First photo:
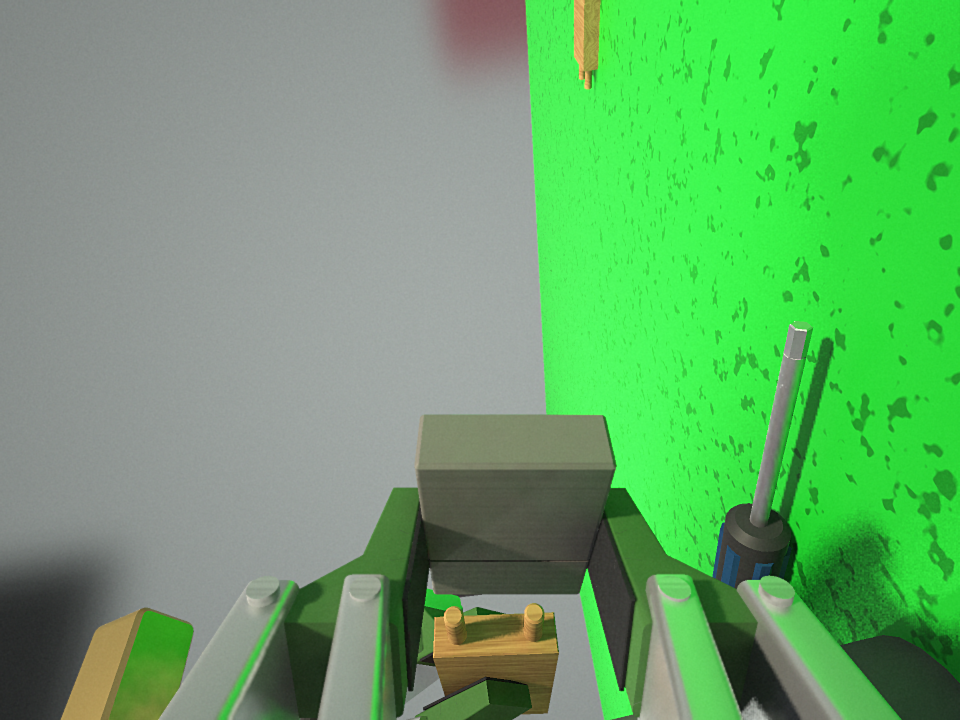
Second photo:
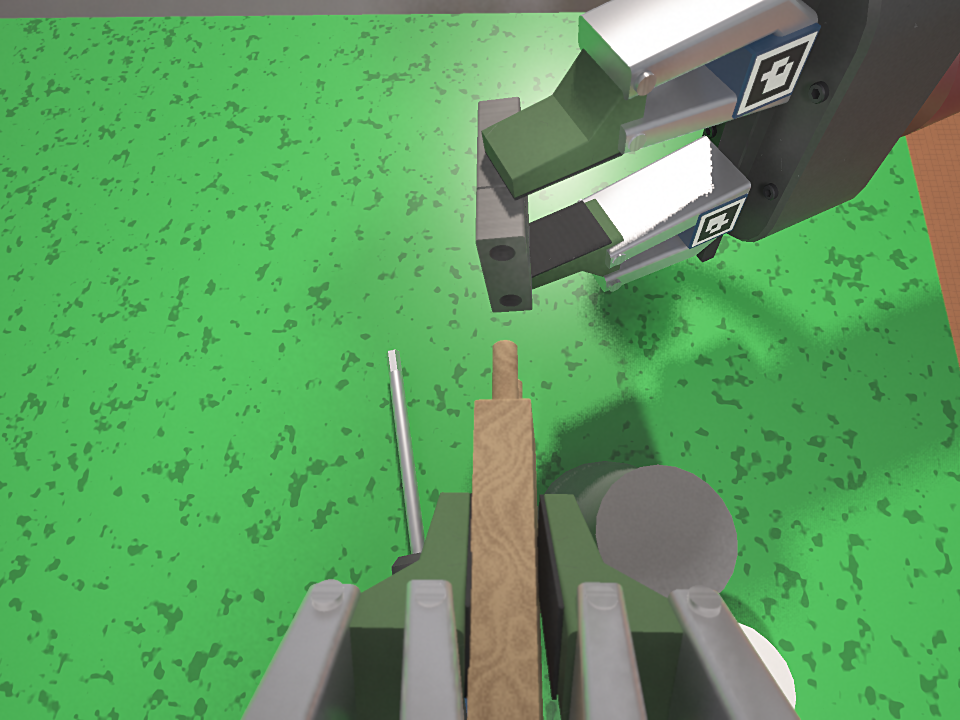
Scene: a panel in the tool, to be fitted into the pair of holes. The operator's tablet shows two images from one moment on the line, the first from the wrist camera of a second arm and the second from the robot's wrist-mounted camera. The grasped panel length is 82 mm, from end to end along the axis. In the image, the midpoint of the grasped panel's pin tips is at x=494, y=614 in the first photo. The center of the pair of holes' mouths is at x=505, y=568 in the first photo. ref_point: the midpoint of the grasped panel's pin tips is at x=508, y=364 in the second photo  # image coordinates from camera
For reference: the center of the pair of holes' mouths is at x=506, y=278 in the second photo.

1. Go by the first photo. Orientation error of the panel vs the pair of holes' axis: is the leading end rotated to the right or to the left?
Left

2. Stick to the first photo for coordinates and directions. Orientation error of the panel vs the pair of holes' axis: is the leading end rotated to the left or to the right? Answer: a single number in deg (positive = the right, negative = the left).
-2.0

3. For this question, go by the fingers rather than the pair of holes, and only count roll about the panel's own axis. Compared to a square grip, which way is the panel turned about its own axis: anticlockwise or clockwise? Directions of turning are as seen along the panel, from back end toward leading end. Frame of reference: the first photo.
Anticlockwise

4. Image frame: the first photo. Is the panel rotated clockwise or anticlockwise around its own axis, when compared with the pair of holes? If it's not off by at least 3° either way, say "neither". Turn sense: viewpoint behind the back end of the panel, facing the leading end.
neither

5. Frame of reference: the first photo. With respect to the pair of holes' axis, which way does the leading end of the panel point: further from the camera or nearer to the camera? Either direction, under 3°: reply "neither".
neither
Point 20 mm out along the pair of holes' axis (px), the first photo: x=503, y=603
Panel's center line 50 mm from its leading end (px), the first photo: x=497, y=672
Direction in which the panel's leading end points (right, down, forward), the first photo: [-0.04, -0.73, -0.68]
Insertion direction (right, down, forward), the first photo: [0.00, -0.74, -0.67]
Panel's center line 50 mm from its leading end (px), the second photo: x=510, y=600
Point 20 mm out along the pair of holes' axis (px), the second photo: x=507, y=346
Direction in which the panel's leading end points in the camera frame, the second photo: [0.01, -0.91, 0.42]
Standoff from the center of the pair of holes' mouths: 25.9 mm
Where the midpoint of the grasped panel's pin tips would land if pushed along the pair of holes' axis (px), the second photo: x=507, y=273
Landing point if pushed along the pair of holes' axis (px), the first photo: x=495, y=570
